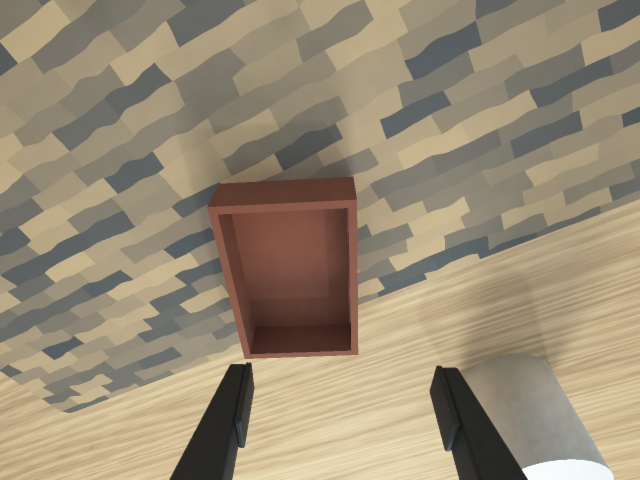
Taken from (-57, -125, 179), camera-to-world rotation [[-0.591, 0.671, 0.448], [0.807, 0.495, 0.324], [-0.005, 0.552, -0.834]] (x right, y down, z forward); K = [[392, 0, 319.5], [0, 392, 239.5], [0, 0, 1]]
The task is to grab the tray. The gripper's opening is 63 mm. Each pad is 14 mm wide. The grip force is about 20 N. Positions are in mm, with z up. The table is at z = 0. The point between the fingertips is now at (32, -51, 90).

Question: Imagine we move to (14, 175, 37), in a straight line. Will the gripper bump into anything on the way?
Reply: Yes.

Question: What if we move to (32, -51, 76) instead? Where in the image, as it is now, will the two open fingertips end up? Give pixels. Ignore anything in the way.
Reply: (258, 343) and (423, 346)

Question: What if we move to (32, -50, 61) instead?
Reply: (265, 316) and (417, 318)

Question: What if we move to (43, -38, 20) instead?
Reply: (282, 282) and (403, 284)

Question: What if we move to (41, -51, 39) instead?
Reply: (259, 292) and (393, 295)

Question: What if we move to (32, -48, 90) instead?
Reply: (259, 377) and (437, 380)

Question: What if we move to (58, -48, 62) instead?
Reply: (237, 355) and (379, 357)

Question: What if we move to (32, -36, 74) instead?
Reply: (290, 353) and (448, 356)

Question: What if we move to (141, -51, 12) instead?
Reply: (183, 360) and (281, 362)
